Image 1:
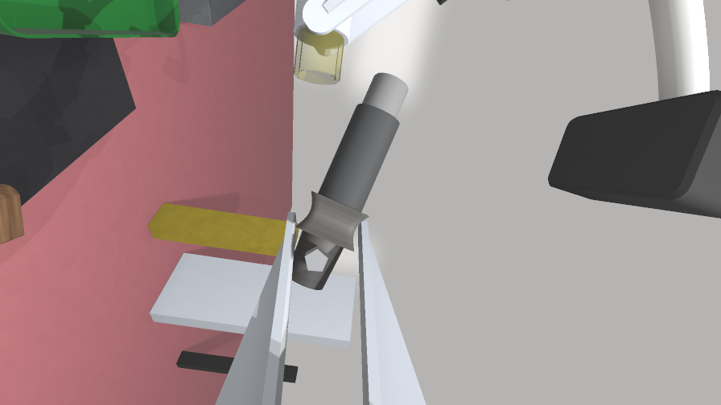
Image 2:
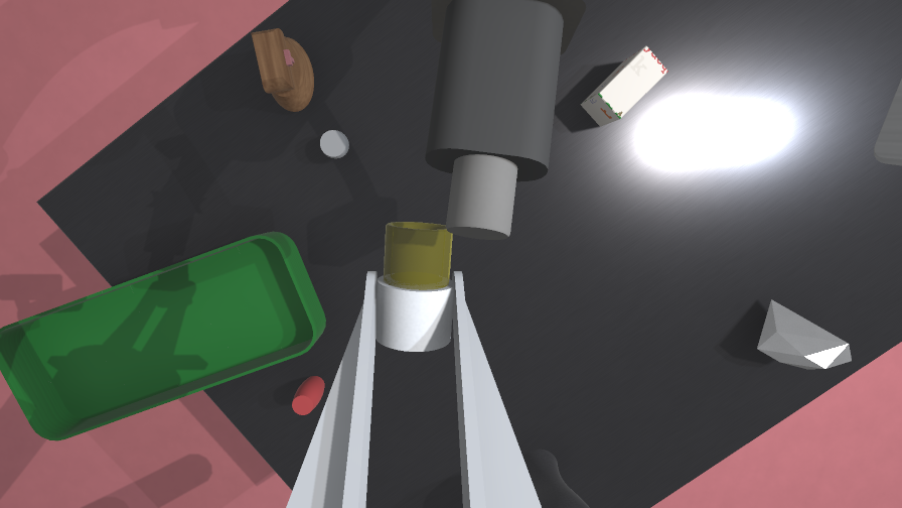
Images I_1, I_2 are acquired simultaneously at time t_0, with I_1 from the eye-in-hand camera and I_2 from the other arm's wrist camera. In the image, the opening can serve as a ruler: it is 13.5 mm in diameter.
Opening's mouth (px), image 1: (316, 77)
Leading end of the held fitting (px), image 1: (391, 82)
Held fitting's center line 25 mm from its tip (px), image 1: (361, 150)
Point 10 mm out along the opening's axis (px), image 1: (313, 105)
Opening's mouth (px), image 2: (419, 225)
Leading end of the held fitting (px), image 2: (477, 233)
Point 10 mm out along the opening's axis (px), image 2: (422, 185)
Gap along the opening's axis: 2.2 mm
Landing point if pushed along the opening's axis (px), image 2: (476, 244)
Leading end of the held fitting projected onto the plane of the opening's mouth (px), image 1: (392, 76)

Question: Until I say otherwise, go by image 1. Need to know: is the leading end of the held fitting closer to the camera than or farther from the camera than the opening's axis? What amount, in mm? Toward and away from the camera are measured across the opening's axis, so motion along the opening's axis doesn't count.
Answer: 12.2 mm closer

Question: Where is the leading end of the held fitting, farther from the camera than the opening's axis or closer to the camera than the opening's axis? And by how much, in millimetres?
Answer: 12.2 mm closer

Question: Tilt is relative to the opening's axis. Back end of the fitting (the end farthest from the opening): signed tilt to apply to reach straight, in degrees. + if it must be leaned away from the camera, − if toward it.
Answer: 4°

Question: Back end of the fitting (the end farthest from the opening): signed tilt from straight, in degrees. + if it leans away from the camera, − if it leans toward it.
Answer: -4°
